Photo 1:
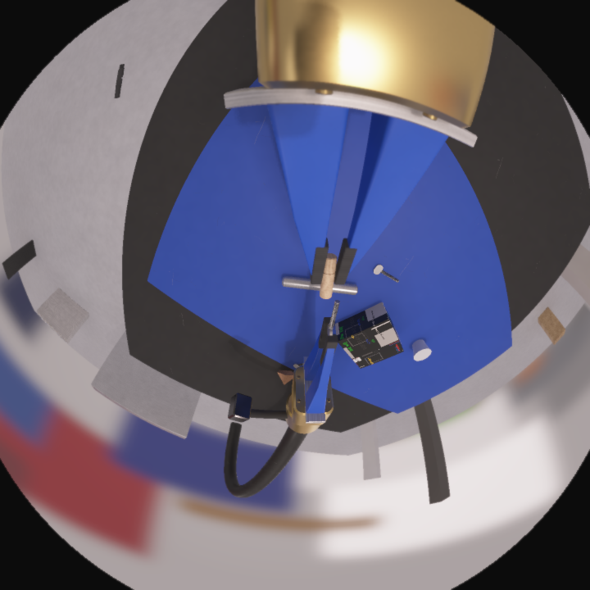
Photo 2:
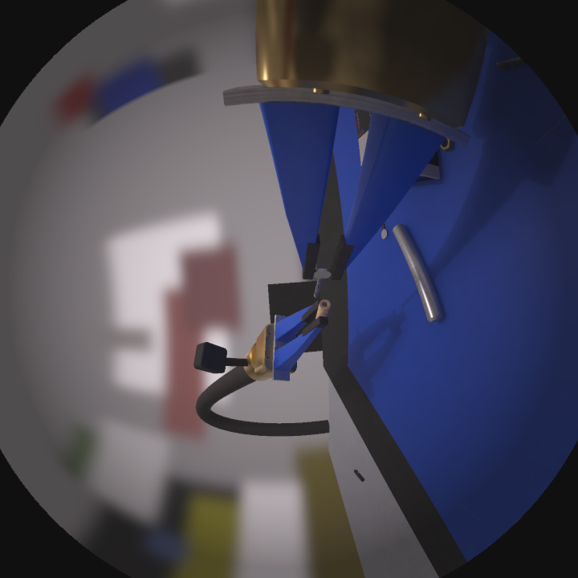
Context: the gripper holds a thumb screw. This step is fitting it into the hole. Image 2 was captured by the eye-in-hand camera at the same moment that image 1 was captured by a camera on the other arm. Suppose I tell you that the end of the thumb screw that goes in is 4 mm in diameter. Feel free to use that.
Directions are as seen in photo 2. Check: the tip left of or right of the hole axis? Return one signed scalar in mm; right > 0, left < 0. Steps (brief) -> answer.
Tip at [316, 295], hole at [324, 304]
Gap along the axis ≈ 0.2 mm
Pushed straight in, it lands at [315, 295]
Its miss has a component of 10.7 px left
Scale that way ≈ 1.17 px/mm
Offset = 10.7 / 1.17 = 9.1 mm
=> -9.1
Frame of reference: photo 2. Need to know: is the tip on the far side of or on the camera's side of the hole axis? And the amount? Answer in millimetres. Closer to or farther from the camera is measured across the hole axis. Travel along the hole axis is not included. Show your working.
Photo 2: tip at [316, 295], hole at [324, 304]
Photo 1: tip at [337, 301], hole at [325, 295]
Let g be the gap along the axis, d the offset away from photo 2's camera, and s the offset to the right in photo 2
s ≈ -9.1 mm
In photo 2 it looks 4.7 mm out along the axis: 0.51 g + 0.86 d + 0.04 s = 4.7
In photo 1 it looks 3.5 mm out along the axis: 0.79 g - 0.29 d - 0.54 s = 3.5
Solving: g = 0.3 mm, d = 5.7 mm
=> Far side, 5.7 mm
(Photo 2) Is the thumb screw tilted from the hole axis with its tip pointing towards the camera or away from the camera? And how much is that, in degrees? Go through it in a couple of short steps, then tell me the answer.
If it were straight, the thumb screw would be seen about 32° from end-on
It's seen about 30° from end-on
Its rear end leans 32 - 30 = 2° towards the camera, so its tip points away from the camera
=> Away, 2°
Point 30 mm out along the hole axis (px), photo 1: [321, 322]
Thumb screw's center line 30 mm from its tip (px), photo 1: [330, 328]
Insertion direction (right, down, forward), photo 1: [0.00, -0.79, -0.62]
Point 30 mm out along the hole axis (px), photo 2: [330, 283]
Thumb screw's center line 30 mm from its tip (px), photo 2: [321, 276]
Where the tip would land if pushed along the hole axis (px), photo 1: [337, 301]
